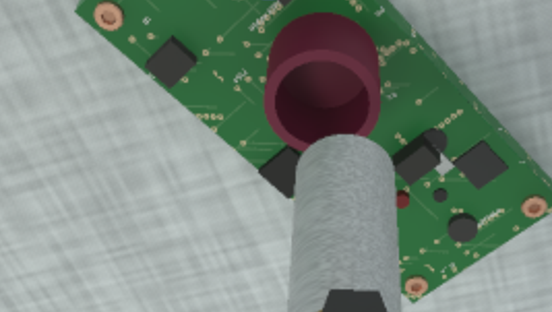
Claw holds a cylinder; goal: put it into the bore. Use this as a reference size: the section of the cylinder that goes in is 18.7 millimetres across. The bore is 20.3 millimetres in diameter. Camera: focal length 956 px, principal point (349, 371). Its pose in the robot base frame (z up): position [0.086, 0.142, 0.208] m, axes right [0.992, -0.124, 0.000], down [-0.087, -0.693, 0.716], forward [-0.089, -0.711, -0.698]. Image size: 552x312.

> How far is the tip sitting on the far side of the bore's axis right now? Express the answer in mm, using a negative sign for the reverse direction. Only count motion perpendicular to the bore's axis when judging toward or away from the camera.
-2.8
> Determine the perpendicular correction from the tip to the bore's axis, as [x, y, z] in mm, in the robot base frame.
[-5.3, -2.0, 0.0]
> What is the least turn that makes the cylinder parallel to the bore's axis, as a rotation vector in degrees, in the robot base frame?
[-2, 0, 0]
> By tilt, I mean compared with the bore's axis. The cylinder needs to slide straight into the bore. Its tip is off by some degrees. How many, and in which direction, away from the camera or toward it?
2 degrees, toward the camera.
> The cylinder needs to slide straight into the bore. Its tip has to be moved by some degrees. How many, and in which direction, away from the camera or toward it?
2 degrees, away from the camera.
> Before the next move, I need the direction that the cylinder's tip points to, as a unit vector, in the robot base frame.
[0.01, 0.04, -1.00]
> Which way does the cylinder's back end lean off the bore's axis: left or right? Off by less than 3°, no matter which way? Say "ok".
ok
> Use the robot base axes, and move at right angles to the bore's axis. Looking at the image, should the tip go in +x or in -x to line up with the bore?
-x
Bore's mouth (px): (322, 104)
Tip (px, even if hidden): (345, 172)
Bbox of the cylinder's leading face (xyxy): [302, 136, 388, 207]
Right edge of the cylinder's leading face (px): (388, 173)
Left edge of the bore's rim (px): (274, 103)
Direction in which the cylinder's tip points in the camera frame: [0.00, -0.74, 0.67]
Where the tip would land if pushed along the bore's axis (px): (345, 93)
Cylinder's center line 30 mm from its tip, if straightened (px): (344, 274)
